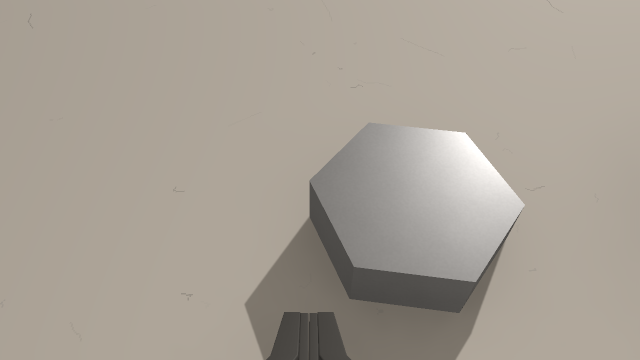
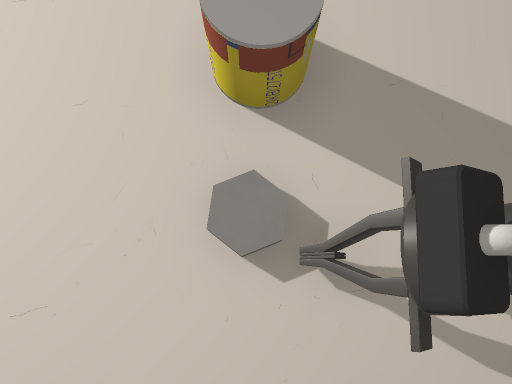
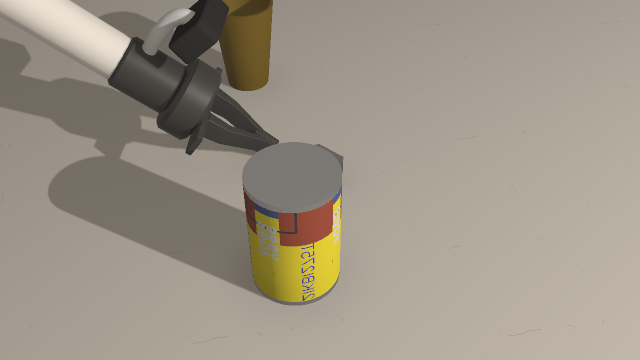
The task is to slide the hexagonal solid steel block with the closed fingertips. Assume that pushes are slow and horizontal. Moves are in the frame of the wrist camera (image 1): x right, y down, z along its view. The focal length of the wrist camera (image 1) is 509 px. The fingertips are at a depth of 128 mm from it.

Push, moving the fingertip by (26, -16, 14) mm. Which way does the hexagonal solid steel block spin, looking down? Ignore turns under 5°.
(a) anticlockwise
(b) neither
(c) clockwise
a

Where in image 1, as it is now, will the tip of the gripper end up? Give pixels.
(403, 267)

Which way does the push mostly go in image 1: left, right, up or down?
right

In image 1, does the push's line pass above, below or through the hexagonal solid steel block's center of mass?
Below it

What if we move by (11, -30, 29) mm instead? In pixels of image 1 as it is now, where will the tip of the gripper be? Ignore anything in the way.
(347, 214)

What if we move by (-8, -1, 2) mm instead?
(279, 337)
